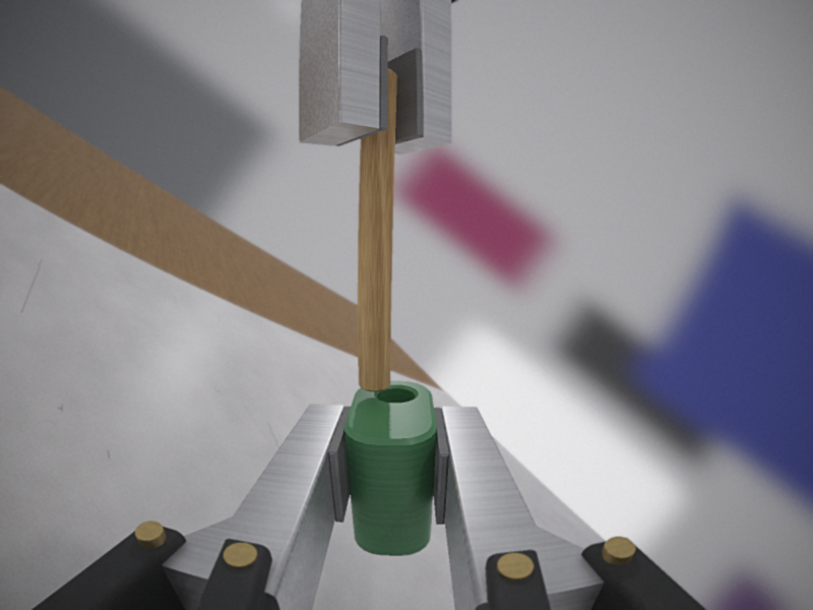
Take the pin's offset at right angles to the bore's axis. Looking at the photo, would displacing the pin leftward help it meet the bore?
No

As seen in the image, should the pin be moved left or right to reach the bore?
Right

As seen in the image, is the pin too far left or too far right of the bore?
Too far left

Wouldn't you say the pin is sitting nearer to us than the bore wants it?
Yes

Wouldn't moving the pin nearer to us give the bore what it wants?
No
